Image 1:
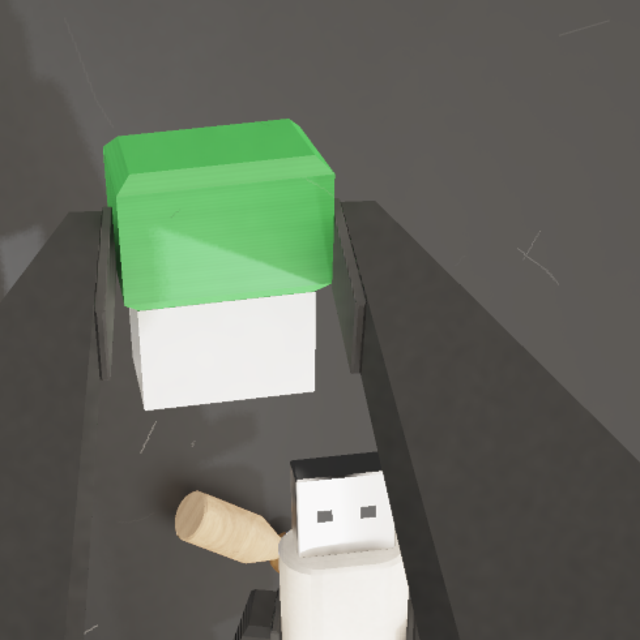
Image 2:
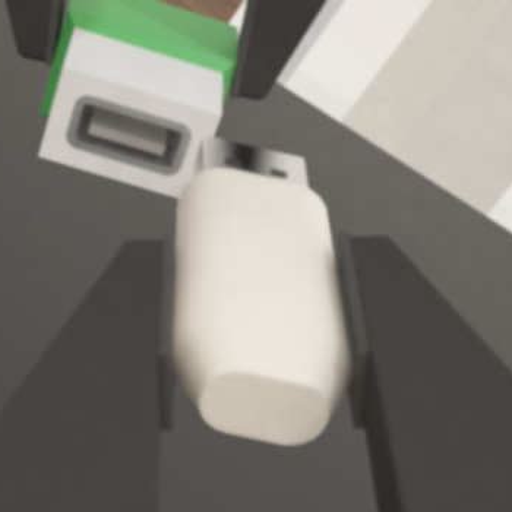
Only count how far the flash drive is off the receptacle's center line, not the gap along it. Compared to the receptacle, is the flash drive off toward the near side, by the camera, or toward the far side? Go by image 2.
Toward the near side, 3.0 mm.
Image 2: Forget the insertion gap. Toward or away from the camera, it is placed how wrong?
Too much toward the camera
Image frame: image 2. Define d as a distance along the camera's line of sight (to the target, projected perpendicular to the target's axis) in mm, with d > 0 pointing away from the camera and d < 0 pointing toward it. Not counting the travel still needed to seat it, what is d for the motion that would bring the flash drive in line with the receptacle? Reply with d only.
3.0
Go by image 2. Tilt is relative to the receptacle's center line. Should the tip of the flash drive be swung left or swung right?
It should be swung right.
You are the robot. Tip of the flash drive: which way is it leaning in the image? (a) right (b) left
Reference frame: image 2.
b
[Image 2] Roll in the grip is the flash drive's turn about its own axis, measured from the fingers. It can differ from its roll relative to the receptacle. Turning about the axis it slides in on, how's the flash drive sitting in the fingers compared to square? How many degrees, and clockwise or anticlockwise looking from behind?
16 degrees clockwise
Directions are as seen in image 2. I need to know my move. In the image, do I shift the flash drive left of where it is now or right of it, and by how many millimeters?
Left of it, 14.5 mm
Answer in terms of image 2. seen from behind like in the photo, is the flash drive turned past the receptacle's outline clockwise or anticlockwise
anticlockwise
